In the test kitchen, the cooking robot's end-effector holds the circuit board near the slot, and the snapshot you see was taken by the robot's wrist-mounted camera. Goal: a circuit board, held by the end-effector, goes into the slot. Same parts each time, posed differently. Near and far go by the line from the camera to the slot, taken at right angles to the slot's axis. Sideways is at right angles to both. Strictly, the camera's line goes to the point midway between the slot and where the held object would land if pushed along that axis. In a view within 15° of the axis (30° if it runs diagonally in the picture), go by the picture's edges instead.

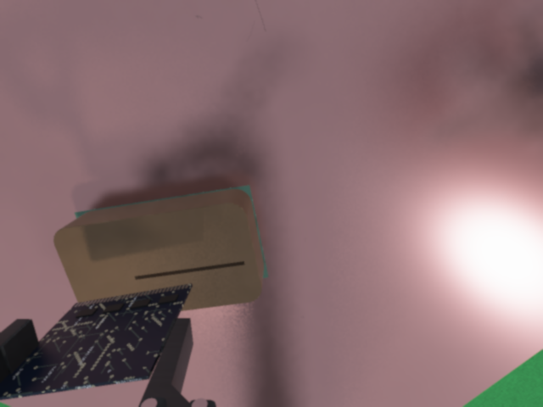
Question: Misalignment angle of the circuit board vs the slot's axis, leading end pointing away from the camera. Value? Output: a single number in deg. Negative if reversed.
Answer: -1

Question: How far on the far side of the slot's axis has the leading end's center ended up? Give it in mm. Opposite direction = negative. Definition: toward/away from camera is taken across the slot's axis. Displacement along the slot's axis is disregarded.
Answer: 14.8

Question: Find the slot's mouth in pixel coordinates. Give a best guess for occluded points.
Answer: [188, 270]

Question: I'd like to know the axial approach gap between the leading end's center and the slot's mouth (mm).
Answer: 20.6 mm

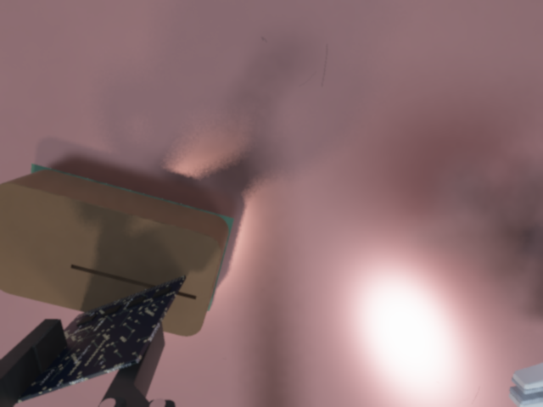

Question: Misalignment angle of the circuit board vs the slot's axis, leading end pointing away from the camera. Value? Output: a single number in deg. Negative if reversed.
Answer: 1

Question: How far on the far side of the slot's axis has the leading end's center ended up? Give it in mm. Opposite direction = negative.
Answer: 8.0

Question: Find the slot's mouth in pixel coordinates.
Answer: [134, 282]

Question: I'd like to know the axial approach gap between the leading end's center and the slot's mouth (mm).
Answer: 0.4 mm

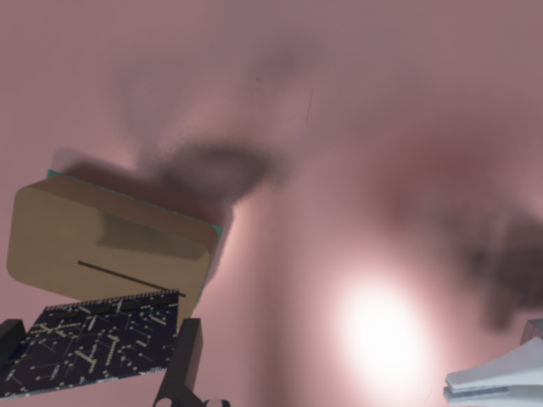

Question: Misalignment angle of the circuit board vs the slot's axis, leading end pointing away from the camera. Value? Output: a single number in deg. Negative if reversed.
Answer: 12

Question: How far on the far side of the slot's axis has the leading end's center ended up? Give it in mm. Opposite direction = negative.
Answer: -3.2

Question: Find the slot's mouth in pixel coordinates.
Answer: [132, 279]

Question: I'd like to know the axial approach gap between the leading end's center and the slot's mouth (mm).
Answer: 23.6 mm
